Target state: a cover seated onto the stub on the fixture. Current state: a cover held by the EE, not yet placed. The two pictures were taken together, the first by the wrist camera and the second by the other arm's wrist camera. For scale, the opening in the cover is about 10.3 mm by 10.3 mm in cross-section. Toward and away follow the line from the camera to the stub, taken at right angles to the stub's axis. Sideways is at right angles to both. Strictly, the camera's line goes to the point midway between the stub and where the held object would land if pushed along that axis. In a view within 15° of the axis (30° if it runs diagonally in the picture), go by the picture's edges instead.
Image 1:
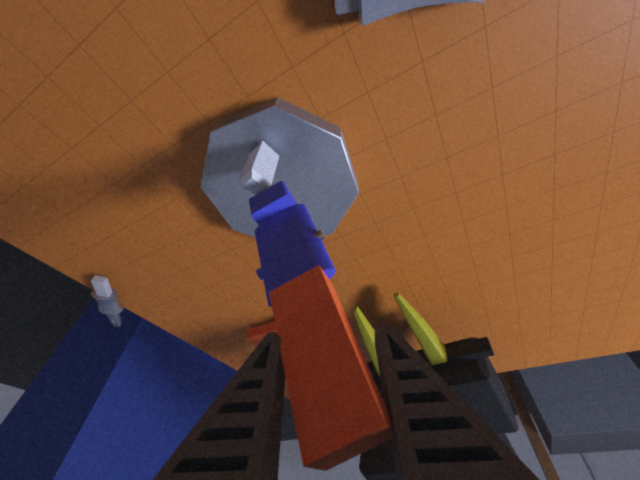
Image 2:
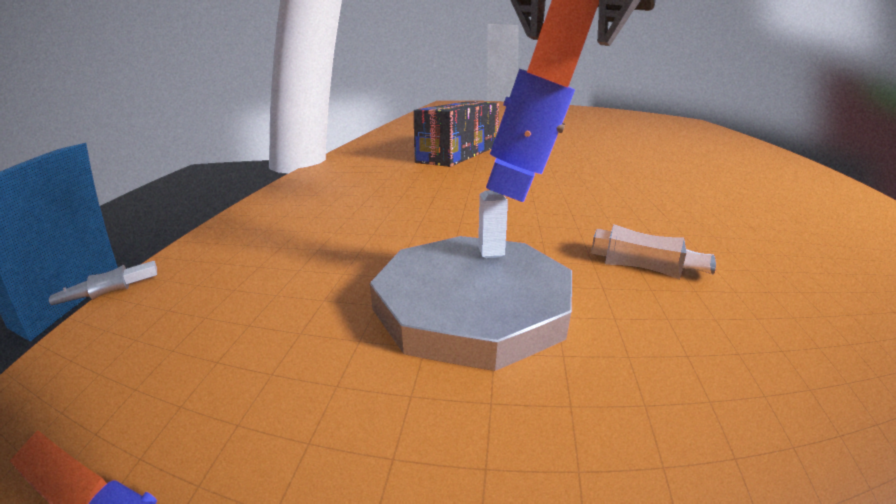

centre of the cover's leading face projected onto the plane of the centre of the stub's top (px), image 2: (505, 199)
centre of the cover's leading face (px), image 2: (506, 188)
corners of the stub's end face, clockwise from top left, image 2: (485, 190), (498, 190), (501, 194), (488, 194)
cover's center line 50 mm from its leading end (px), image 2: (552, 64)
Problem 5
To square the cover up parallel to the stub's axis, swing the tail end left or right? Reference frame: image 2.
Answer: left
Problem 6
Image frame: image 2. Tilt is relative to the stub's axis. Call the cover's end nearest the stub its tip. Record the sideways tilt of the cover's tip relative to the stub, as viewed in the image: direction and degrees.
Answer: Left, 17.2°
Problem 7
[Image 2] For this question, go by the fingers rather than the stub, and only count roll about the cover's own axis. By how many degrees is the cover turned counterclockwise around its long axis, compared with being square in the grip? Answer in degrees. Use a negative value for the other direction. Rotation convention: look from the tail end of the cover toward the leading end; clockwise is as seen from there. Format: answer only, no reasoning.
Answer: 17.3
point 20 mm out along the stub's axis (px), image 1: (241, 218)
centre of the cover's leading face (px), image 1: (274, 203)
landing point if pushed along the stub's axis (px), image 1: (276, 197)
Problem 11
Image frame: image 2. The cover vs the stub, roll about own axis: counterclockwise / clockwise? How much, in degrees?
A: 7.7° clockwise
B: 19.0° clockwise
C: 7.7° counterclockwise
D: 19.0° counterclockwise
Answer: B
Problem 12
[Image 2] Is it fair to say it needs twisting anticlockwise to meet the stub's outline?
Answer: Yes
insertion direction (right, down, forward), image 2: [0.01, 0.91, 0.41]
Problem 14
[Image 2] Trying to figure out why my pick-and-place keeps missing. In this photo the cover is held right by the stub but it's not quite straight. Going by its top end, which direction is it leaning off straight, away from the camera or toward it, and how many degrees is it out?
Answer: Toward the camera, 5.5°
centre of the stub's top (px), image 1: (253, 186)
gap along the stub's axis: 4.2 mm
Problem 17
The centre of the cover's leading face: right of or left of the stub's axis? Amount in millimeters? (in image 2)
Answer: right, 5.0 mm
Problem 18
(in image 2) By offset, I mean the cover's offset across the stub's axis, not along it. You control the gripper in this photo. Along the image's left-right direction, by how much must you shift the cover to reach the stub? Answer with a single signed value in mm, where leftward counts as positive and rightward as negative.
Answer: +5.0 mm
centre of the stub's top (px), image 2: (493, 192)
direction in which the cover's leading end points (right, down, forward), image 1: [-0.28, -0.61, 0.74]
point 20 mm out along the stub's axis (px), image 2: (494, 143)
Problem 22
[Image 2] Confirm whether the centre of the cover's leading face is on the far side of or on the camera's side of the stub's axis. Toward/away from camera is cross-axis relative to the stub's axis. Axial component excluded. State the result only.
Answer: camera's side
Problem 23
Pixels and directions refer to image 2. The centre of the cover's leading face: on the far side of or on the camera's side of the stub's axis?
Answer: camera's side
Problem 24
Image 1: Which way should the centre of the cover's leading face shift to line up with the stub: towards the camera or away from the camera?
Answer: towards
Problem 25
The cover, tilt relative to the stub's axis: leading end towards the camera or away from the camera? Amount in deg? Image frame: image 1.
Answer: away, 10.0°
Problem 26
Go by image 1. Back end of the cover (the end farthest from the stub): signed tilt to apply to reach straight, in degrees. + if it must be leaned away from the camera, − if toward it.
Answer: 10.0°
